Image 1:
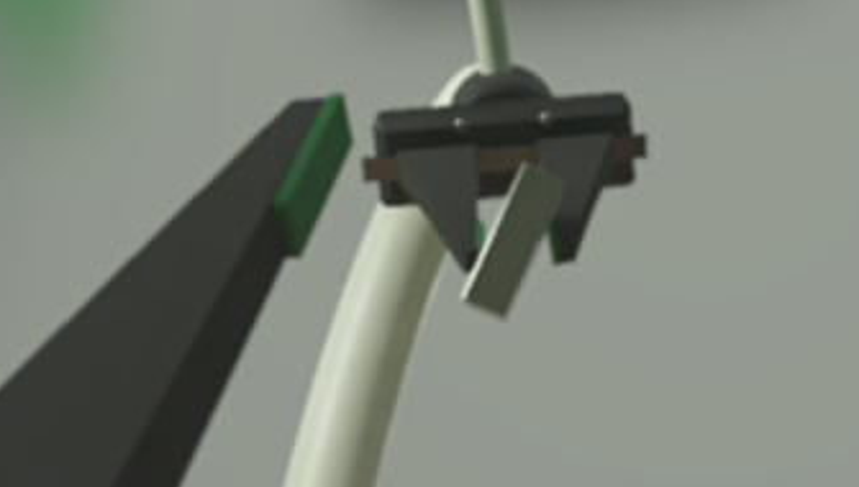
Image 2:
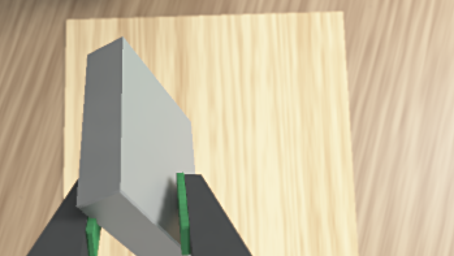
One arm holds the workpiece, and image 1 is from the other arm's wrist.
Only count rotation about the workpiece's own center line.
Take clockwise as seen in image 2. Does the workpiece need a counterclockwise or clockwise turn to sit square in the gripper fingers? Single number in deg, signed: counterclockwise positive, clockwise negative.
-29
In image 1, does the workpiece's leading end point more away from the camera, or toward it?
Toward
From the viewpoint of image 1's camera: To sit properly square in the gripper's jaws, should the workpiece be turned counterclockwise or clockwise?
Counterclockwise
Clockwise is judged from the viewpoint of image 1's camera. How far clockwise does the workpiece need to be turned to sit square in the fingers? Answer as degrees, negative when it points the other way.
-29
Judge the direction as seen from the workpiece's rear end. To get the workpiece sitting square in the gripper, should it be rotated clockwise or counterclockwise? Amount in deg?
29 degrees clockwise
